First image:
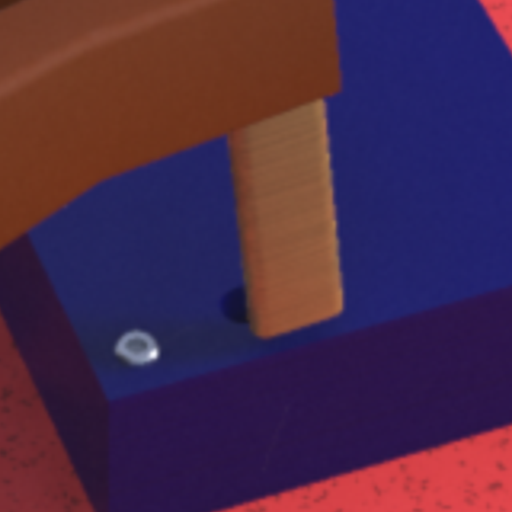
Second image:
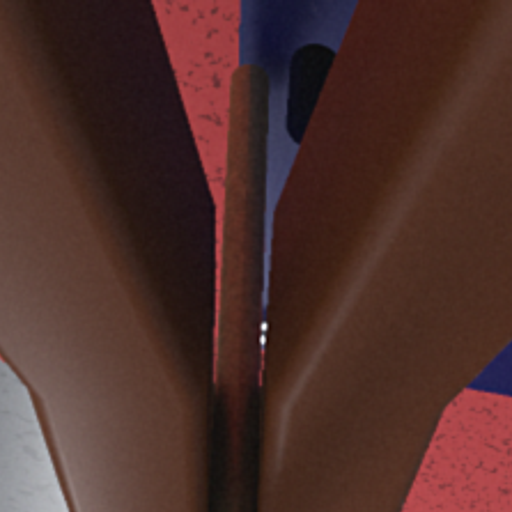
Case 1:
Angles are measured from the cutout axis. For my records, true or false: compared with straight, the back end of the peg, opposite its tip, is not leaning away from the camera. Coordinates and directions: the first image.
False
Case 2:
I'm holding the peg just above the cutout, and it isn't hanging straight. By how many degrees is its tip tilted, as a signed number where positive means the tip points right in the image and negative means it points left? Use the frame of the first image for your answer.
7°
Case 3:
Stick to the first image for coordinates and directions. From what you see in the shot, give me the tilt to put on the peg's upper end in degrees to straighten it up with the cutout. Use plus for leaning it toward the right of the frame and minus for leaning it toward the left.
7°
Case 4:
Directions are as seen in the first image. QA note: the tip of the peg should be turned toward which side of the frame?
Left
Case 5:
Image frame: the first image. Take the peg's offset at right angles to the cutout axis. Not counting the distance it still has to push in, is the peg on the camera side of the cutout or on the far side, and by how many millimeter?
On the camera side, 5.6 mm.
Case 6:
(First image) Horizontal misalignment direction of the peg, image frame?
right
